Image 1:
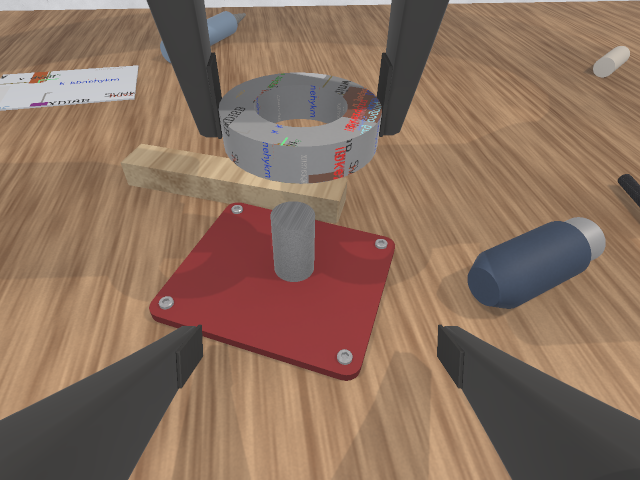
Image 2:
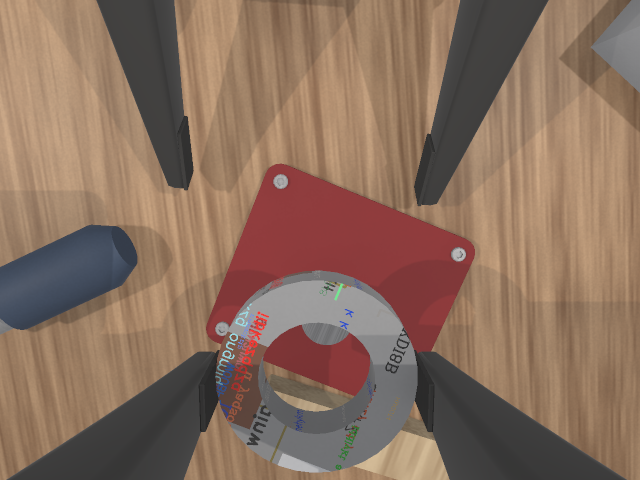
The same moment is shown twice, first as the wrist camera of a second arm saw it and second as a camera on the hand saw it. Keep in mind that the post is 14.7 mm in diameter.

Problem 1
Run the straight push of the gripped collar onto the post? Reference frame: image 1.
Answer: Yes. It's lined up and straight, so push it straight on.
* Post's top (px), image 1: (292, 215)
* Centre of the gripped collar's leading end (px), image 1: (301, 139)
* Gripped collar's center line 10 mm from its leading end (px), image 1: (301, 106)
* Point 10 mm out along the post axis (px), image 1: (292, 190)
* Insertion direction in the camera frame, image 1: [-0.03, 0.72, 0.69]
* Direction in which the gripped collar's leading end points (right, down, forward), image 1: [-0.03, 0.72, 0.69]
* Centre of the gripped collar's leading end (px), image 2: (316, 361)
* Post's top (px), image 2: (327, 320)
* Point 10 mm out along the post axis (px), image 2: (327, 331)
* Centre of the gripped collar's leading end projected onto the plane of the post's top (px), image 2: (316, 326)
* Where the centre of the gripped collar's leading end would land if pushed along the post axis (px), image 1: (301, 211)
